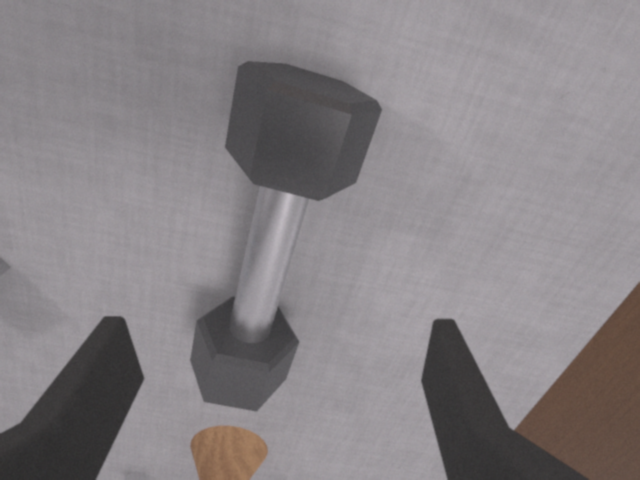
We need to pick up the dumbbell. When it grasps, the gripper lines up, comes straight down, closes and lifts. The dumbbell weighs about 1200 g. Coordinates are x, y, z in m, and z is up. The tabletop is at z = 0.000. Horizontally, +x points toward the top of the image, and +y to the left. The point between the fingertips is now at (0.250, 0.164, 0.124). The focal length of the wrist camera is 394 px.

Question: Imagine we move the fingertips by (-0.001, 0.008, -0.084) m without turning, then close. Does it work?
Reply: No

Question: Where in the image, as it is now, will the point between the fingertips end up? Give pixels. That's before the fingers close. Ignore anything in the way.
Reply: (279, 210)

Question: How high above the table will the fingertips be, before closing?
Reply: 0.041 m

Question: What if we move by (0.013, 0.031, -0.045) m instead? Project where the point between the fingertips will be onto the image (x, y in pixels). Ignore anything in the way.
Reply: (199, 223)

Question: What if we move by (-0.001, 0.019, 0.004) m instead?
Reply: (205, 367)

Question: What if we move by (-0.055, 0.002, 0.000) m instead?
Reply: (284, 469)

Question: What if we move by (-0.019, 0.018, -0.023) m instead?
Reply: (235, 339)

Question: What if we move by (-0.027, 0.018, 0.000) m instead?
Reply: (225, 415)

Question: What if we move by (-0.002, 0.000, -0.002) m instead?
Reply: (281, 350)

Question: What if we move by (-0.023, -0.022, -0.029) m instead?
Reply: (352, 334)
